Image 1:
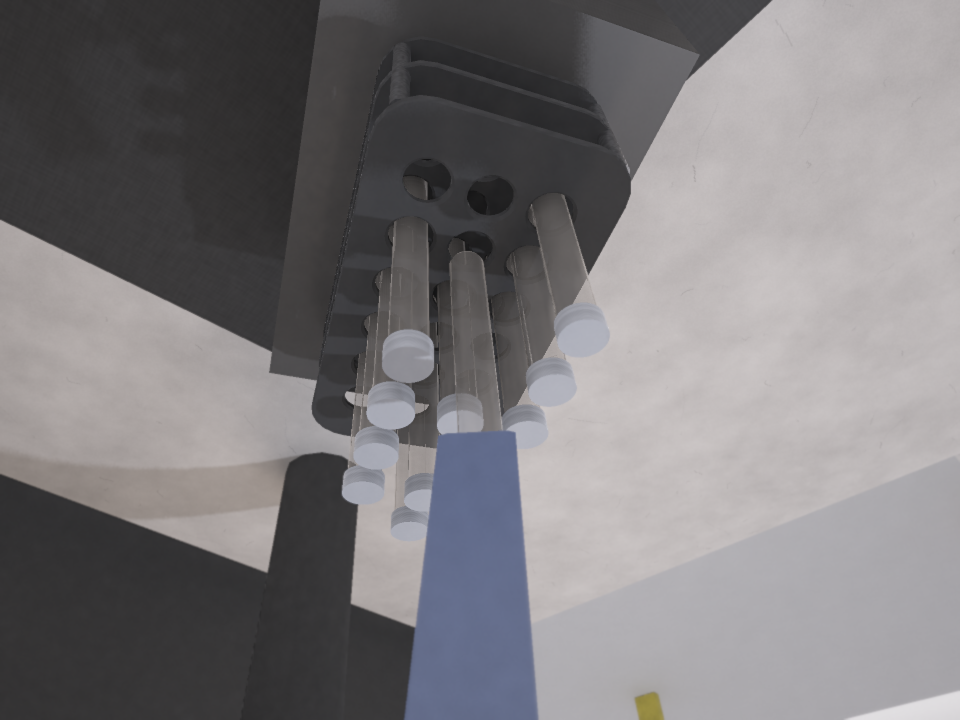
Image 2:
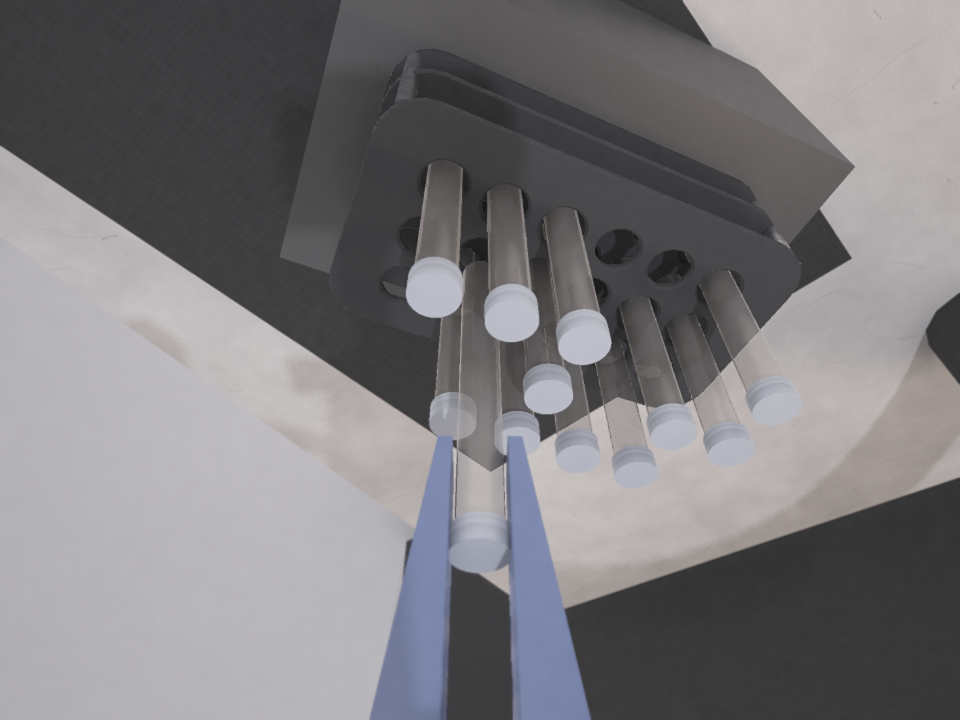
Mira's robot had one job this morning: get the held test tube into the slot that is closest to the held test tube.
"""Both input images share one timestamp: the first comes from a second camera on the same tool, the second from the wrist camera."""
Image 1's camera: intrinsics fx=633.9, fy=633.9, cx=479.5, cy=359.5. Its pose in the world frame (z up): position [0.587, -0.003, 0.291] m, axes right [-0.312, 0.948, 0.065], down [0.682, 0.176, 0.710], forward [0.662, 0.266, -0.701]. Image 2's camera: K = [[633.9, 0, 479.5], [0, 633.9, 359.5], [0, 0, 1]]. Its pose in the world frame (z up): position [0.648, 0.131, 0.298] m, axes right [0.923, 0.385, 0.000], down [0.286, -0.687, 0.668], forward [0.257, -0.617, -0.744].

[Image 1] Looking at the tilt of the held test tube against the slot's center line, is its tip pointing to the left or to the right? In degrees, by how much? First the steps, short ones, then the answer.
Tip at (466, 263)
50 mm back along its center line: (477, 396)
If it were straight, that would be at (477, 396)
The difference has a component of 0.0 px to the right
At about 4.4 px/mm, that's 0.0 / 4.4 = 0.0 mm
Its rear end leans asin(0.0 / 50) = 0° that way
Answer: 0°
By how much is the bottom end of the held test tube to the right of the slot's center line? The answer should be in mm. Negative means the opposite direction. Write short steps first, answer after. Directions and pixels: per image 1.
Tip at (466, 263), slot at (470, 251)
Gap along the axis ≈ 5.5 mm
Pushed straight in, it lands at (465, 252)
Its miss has a component of 5.5 px to the left
Scale that way ≈ 3.46 px/mm
Offset = 5.5 / 3.46 = 1.6 mm
Answer: -1.6
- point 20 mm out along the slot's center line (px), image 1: (475, 296)
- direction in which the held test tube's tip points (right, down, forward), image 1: [-0.06, -0.71, 0.70]
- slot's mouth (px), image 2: (480, 258)
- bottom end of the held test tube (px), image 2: (480, 273)
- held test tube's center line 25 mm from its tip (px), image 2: (480, 328)
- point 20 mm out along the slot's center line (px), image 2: (480, 299)
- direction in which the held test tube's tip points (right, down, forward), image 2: [0.00, -0.67, 0.74]
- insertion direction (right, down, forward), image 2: [0.00, -0.67, 0.74]
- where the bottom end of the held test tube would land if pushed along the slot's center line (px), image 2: (480, 263)
